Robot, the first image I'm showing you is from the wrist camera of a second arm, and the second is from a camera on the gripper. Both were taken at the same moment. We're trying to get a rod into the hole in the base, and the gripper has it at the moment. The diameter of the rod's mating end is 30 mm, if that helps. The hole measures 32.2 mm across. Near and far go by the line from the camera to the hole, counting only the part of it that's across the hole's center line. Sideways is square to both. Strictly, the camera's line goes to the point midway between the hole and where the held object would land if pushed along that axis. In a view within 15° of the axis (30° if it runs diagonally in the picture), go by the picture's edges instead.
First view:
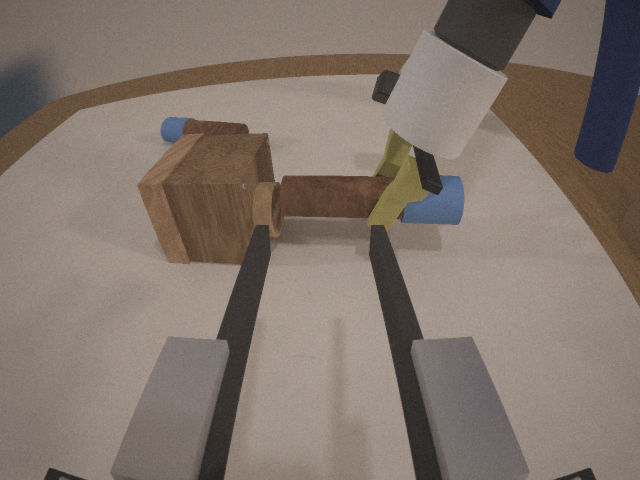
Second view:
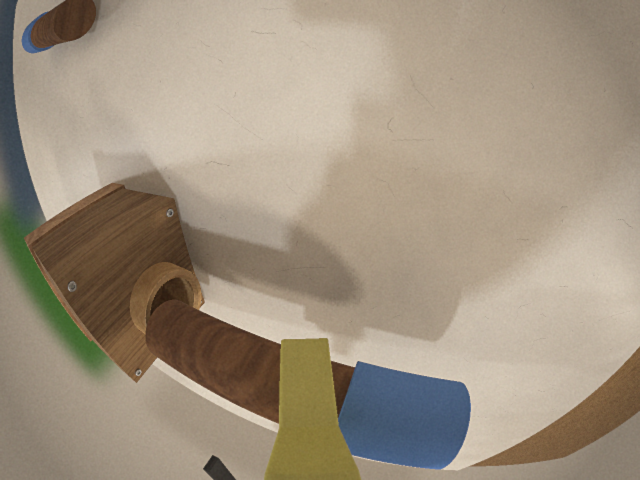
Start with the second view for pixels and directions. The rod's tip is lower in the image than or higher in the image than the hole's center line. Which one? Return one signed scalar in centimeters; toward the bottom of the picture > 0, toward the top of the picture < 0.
+1.1
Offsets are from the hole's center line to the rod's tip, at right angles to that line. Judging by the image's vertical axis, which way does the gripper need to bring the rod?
Up
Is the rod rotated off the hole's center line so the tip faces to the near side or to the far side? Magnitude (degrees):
Far side, 1°
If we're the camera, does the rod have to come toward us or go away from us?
away from us
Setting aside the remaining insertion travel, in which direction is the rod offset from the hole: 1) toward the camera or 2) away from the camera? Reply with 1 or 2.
1
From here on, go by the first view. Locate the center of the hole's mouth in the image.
(278, 209)
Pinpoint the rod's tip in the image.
(284, 195)
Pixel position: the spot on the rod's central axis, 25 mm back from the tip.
(318, 196)
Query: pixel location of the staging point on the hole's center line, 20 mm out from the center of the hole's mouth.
(304, 210)
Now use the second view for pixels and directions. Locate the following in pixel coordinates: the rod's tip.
(168, 328)
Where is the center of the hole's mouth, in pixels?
(176, 308)
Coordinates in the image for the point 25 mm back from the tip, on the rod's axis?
(207, 350)
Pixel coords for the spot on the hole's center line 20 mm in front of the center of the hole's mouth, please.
(204, 322)
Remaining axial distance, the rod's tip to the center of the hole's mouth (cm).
0.6 cm
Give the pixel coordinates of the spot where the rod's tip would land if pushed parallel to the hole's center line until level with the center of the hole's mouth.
(160, 323)
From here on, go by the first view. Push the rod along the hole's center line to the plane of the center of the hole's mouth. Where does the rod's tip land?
(276, 195)
